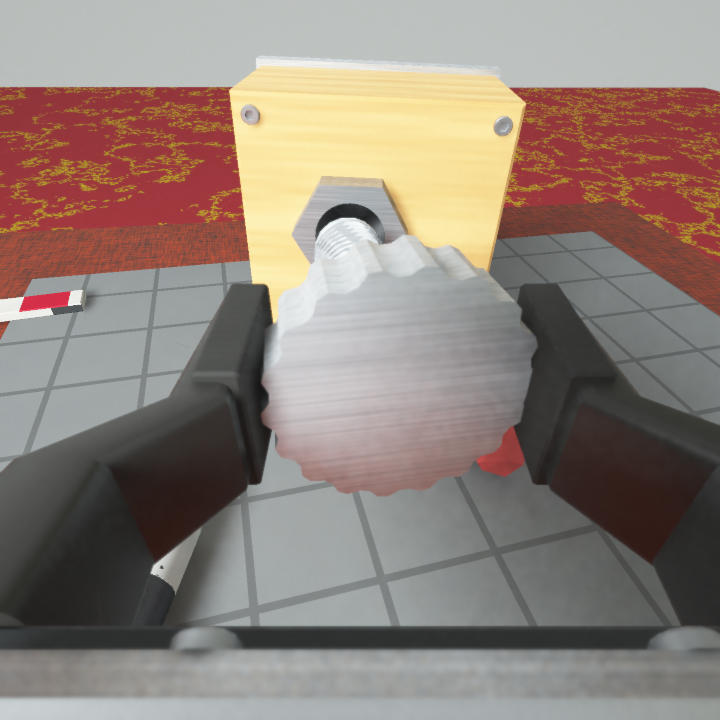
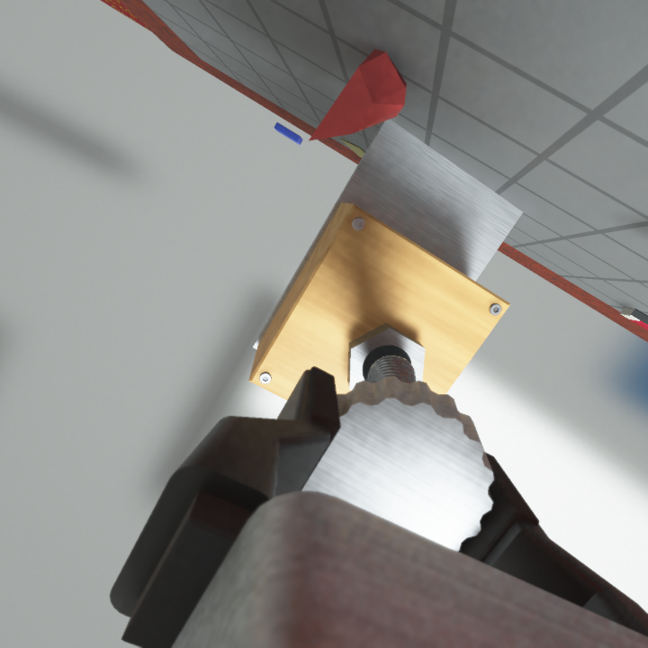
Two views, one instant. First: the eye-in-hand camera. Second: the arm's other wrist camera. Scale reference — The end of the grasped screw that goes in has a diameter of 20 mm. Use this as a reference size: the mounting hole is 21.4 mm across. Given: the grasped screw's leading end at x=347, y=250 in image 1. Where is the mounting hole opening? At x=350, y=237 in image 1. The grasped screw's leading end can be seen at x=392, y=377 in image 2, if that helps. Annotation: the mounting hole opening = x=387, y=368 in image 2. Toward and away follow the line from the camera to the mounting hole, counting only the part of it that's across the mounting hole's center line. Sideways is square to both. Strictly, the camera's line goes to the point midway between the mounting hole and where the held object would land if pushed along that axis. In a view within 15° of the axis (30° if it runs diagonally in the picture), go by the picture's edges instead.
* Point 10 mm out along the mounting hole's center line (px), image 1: x=348, y=252
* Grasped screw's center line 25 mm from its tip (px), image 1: x=360, y=285
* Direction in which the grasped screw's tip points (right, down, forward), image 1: [-0.16, -0.55, 0.82]
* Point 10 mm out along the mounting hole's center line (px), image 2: x=392, y=378
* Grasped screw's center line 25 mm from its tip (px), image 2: x=392, y=404
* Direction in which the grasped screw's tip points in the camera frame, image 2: [0.14, -0.27, 0.95]
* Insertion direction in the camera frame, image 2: [-0.07, -0.28, 0.96]
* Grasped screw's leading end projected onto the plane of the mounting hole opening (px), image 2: x=387, y=369
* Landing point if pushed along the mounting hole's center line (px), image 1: x=348, y=237
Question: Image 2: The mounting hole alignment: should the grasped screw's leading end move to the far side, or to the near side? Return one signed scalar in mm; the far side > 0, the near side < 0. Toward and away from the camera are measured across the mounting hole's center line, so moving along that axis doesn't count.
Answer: -0.3
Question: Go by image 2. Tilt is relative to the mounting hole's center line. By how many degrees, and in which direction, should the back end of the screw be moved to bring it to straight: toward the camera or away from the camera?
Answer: 6°, away from the camera
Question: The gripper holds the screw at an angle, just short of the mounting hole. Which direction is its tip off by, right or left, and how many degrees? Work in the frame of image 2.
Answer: Right, 10 degrees
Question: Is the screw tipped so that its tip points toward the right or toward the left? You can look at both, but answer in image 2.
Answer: Its tip points toward the right.
